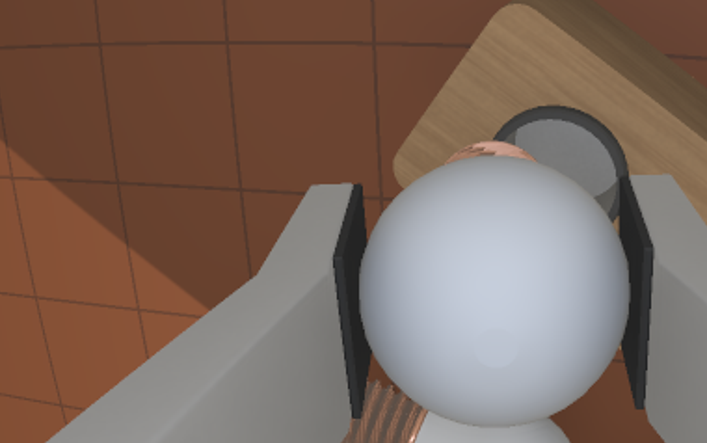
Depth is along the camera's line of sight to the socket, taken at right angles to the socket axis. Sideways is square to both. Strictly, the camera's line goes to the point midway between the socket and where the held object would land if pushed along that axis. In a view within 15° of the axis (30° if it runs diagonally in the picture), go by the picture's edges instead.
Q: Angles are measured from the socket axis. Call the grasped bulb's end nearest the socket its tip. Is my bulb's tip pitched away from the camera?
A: Yes.
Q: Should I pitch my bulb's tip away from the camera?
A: No.
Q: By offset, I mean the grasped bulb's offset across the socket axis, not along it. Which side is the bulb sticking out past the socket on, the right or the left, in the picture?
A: left
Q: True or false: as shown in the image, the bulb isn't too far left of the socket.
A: False
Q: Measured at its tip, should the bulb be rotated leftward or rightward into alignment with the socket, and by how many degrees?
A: Rightward, 10°
